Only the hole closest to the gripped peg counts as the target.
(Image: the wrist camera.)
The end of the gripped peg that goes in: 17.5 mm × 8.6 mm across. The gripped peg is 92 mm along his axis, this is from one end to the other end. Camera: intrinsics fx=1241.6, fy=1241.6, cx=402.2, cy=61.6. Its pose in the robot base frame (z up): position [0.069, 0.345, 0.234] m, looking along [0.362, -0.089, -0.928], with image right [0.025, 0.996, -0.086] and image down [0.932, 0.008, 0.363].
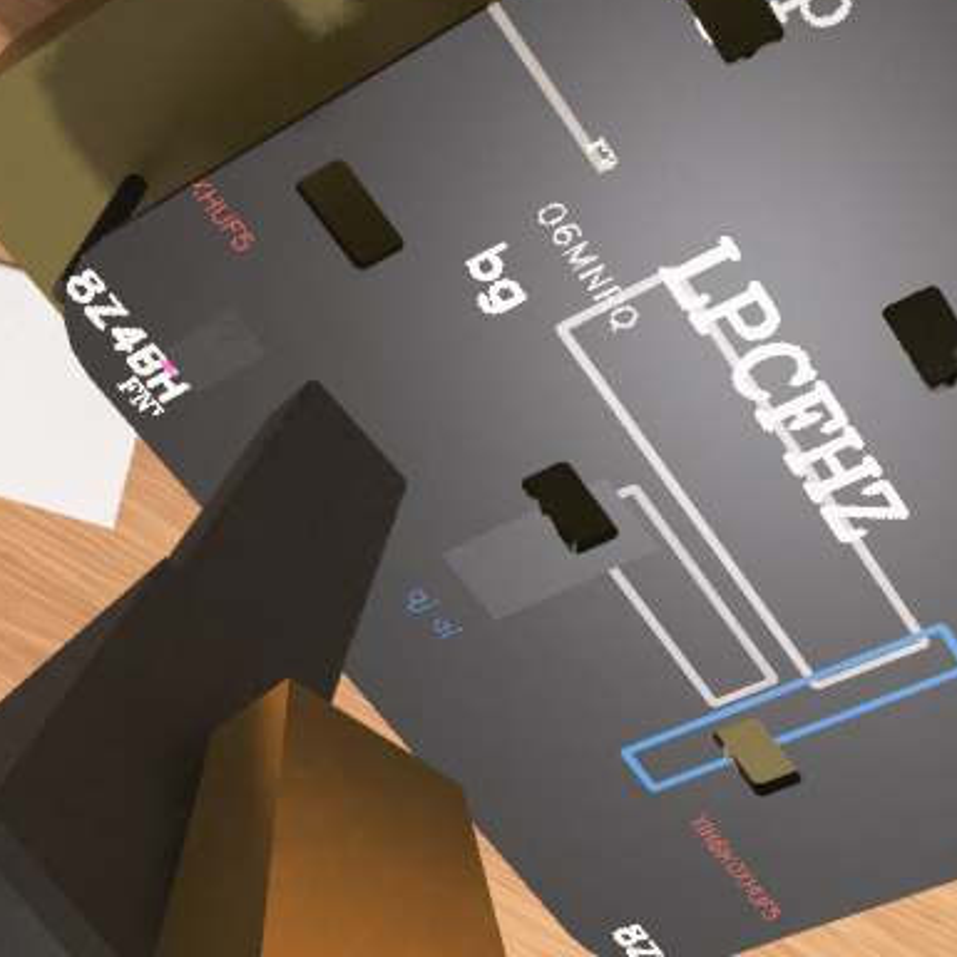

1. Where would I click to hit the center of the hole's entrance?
[350, 215]
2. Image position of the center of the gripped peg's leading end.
[337, 450]
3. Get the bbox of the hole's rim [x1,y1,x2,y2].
[291, 156, 408, 273]
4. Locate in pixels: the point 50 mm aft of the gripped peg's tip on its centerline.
[219, 679]
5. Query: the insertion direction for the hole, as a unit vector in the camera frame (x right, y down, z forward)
[0.09, -0.36, 0.93]
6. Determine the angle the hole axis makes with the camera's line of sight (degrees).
29 degrees
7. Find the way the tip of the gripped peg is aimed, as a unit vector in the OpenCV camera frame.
[0.14, -0.07, 0.99]
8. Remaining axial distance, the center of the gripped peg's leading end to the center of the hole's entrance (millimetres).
47.0 mm
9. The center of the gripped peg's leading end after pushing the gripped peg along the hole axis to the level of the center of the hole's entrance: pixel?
[378, 254]
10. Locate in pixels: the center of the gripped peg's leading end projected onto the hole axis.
[301, 402]
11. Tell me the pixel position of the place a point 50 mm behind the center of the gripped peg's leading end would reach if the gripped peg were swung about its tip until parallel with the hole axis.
[258, 837]
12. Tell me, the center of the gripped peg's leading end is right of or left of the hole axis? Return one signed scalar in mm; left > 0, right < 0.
-5.6
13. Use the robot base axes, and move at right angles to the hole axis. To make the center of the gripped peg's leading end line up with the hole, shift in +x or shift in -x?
-x
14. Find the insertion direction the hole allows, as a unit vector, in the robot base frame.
[0.00, 0.00, -1.00]
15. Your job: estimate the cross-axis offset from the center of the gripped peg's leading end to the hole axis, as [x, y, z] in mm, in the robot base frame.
[-6.8, -4.1, 0.0]
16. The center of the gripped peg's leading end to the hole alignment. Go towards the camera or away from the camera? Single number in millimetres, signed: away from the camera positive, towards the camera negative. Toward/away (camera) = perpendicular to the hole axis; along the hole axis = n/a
-5.7
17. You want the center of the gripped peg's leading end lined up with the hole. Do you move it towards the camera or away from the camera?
towards
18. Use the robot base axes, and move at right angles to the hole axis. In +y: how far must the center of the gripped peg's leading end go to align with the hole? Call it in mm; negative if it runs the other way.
-4.1
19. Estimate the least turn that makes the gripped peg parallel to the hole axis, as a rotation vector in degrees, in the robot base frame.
[-3, 17, 0]
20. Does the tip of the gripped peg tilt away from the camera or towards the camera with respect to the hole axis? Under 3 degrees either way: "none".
away
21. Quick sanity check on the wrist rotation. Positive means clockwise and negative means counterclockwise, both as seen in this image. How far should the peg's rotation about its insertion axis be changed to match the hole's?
11°
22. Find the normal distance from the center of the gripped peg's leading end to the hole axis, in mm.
8.0 mm
